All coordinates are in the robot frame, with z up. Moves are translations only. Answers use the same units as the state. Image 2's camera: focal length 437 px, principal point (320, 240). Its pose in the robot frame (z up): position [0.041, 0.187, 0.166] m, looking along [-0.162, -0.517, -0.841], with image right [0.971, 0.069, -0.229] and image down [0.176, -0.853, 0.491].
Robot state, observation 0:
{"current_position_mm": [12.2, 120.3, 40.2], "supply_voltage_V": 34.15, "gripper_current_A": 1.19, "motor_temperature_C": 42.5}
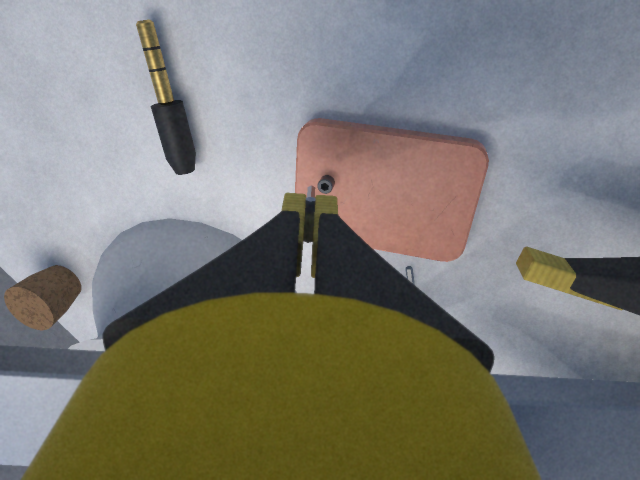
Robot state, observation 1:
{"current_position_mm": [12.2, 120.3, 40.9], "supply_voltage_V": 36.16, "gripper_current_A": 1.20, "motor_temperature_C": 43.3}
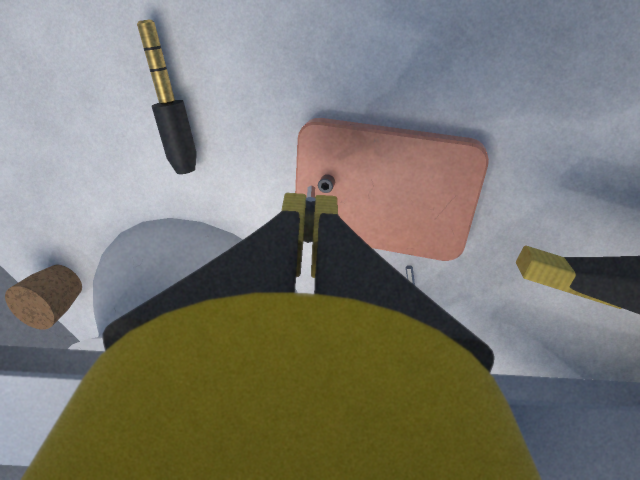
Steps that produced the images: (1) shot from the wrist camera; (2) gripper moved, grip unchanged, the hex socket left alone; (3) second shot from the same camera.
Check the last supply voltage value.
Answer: 36.16 V

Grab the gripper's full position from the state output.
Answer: [12.2, 120.3, 40.9]

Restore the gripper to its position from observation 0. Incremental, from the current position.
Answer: [0.0, 0.0, -0.7]
